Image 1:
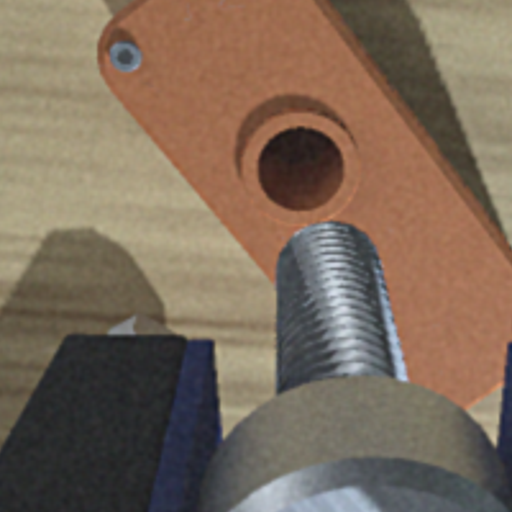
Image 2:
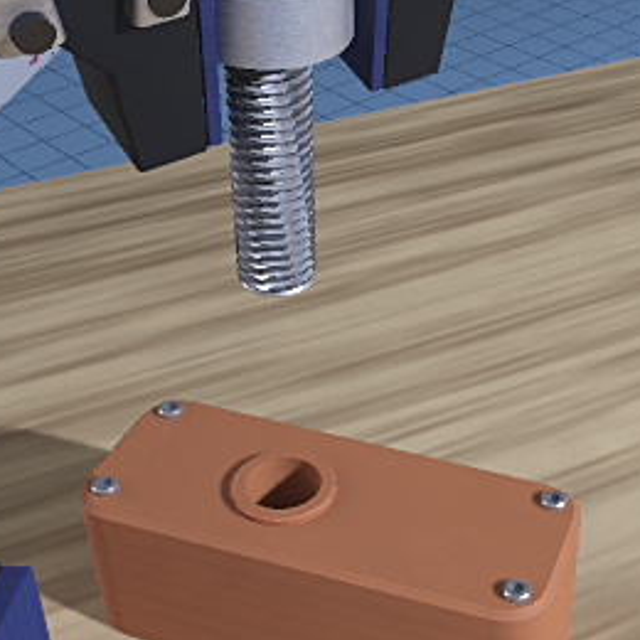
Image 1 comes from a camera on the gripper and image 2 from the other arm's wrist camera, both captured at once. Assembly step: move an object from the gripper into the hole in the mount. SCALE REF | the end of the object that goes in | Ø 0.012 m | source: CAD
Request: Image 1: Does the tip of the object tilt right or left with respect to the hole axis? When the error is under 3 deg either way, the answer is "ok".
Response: ok
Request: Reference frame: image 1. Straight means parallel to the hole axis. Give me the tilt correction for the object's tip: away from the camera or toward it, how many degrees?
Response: Away from the camera, 5°
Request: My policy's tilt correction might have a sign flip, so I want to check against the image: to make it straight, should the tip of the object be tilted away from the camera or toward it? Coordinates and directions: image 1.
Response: The tip should be tilted away from the camera.
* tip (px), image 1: [328, 267]
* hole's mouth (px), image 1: [300, 169]
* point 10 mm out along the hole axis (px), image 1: [302, 188]
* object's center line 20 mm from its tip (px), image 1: [338, 362]
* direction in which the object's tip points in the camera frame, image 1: [-0.09, -0.35, 0.93]
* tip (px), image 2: [277, 275]
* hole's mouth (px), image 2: [283, 482]
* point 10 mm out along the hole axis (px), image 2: [279, 438]
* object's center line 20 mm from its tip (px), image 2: [272, 163]
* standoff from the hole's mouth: 41.7 mm
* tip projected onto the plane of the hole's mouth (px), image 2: [294, 478]
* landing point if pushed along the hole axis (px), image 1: [315, 169]
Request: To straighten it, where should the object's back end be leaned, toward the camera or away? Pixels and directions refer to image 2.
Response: It should be leaned away from the camera.
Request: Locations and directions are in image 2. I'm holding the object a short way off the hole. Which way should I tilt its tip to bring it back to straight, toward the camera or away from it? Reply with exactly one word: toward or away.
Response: toward
